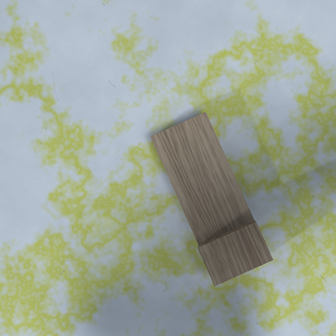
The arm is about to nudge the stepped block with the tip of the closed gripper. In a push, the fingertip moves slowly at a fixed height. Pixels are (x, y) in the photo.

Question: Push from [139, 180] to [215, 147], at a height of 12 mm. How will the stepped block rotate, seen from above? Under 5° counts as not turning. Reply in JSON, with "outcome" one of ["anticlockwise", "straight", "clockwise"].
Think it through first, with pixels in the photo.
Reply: In the photo, it goes mostly right.
The center of mass is at [216, 210].
The push's line passes above the center of mass.
Pushing right, above the center of mass, turns it clockwise.
Answer: {"outcome": "clockwise"}
